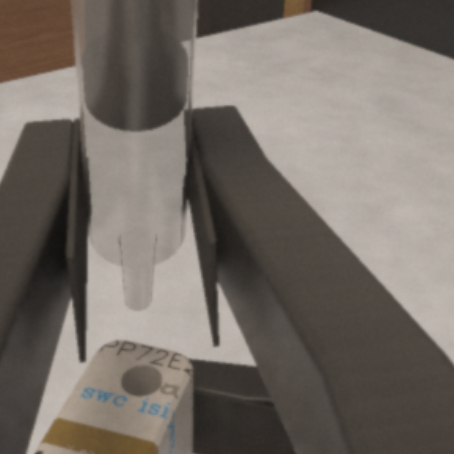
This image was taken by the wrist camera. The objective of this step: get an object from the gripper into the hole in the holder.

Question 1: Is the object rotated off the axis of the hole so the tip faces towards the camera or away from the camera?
Away

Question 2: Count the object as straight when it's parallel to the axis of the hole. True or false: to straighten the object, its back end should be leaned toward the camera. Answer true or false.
false

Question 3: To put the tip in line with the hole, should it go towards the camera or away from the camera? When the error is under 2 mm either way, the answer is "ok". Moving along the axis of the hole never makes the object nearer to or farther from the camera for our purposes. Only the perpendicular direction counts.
Towards

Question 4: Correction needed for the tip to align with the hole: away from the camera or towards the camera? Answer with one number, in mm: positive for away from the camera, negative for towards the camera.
-7.3
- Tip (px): (138, 298)
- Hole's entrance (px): (141, 380)
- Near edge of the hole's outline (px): (142, 396)
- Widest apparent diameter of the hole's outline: 42 px
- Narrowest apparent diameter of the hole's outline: 31 px
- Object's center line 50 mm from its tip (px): (135, 80)
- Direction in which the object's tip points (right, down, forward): [-0.07, 0.74, 0.67]
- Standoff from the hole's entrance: 10.8 mm
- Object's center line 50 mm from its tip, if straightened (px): (129, 20)
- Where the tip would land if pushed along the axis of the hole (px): (139, 348)
